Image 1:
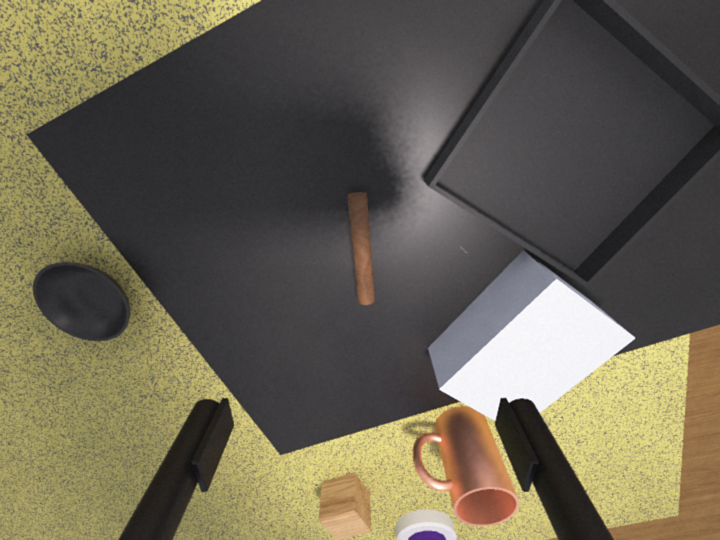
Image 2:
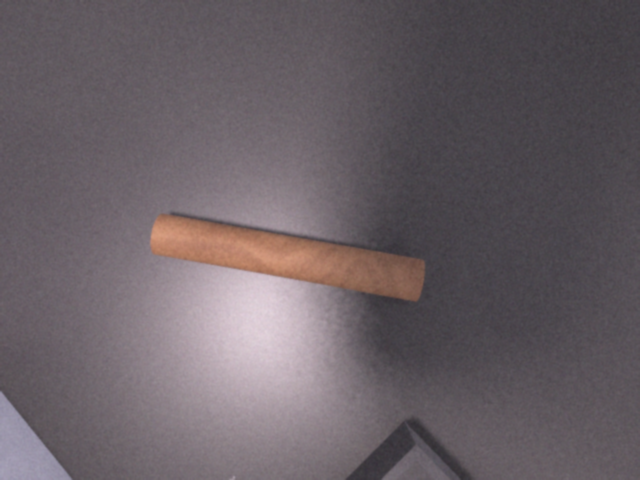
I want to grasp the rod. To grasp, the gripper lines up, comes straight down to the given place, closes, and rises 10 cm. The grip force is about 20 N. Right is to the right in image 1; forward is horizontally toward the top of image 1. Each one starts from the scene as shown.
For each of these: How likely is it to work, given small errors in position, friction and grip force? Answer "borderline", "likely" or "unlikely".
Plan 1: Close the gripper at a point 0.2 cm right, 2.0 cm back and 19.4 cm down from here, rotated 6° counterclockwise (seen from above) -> unlikely
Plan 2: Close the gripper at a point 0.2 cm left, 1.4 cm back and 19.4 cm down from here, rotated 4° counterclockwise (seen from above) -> unlikely
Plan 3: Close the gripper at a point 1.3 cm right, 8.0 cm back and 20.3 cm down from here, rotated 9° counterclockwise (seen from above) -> unlikely
